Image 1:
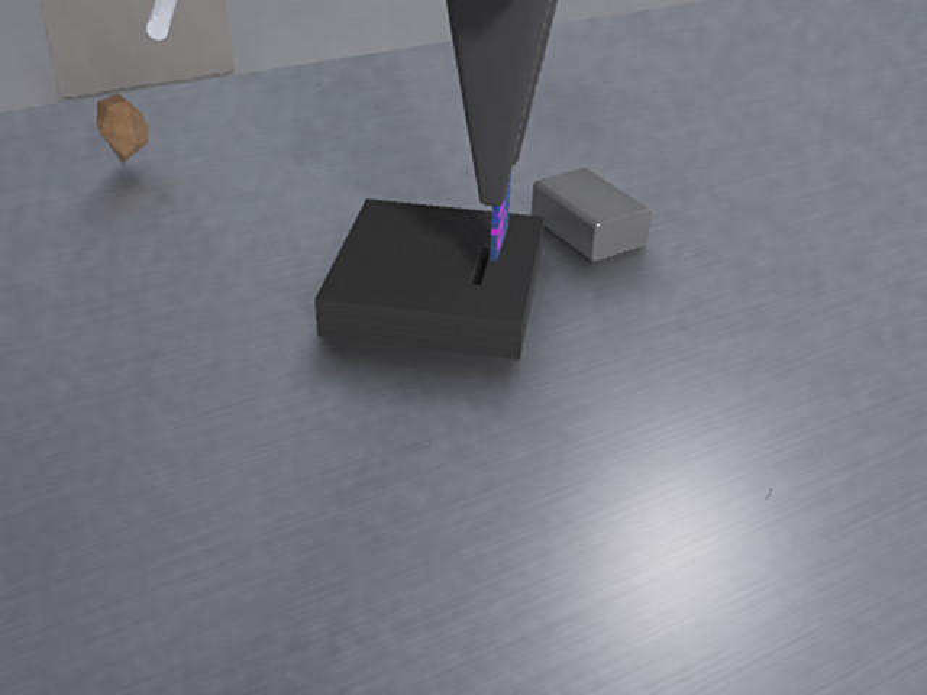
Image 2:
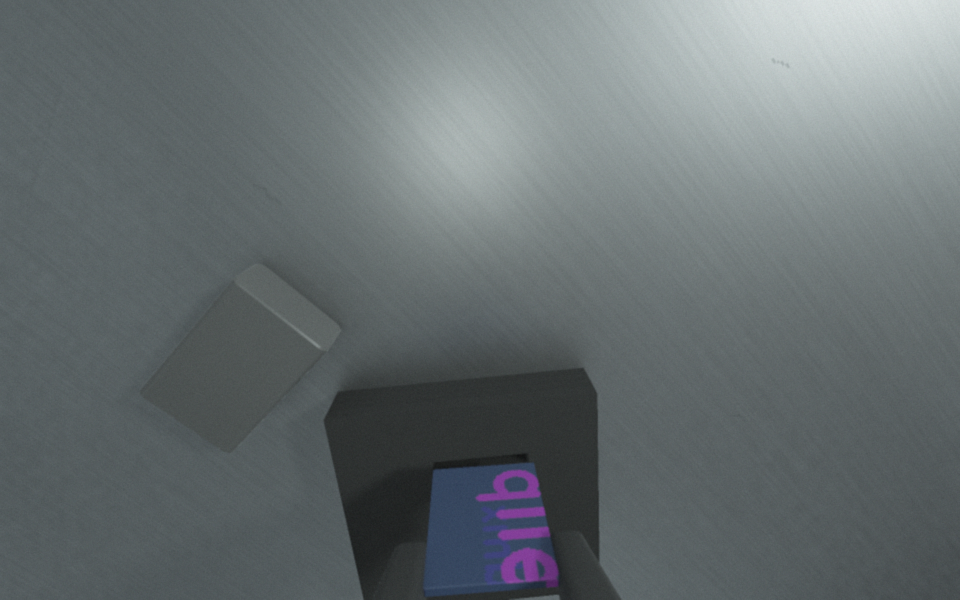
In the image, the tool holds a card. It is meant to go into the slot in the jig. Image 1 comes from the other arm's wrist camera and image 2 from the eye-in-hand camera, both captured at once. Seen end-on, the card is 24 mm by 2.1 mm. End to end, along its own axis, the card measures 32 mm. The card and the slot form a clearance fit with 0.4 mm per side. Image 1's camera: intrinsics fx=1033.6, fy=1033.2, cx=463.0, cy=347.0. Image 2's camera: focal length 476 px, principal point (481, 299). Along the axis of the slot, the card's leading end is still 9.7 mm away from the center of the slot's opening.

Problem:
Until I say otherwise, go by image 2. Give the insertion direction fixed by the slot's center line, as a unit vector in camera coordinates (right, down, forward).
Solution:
[-0.04, -0.31, 0.95]
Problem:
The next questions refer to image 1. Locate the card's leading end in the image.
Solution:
(499, 242)
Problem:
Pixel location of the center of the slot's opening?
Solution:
(481, 264)
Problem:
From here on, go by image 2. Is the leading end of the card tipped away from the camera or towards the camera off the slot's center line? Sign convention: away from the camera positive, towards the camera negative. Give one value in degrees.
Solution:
0.0
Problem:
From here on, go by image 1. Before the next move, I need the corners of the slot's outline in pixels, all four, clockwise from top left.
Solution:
(482, 245), (490, 246), (480, 284), (471, 283)
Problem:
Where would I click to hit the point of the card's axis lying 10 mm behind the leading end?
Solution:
(500, 216)
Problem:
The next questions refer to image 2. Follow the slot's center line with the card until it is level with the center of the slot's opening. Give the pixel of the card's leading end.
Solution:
(482, 444)
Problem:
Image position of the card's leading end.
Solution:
(483, 469)
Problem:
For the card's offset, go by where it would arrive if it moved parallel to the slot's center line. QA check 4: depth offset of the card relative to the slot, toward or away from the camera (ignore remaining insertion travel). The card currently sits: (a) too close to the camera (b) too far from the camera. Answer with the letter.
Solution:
a
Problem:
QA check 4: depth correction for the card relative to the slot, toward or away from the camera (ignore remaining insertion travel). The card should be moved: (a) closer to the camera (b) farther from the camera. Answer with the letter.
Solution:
b
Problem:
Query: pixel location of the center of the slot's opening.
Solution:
(479, 463)
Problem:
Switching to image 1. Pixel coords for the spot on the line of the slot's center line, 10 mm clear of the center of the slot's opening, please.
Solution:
(482, 238)
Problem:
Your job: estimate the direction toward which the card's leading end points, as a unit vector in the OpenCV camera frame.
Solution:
[-0.03, 0.81, 0.59]
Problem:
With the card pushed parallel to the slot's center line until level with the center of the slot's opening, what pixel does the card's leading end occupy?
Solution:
(498, 268)
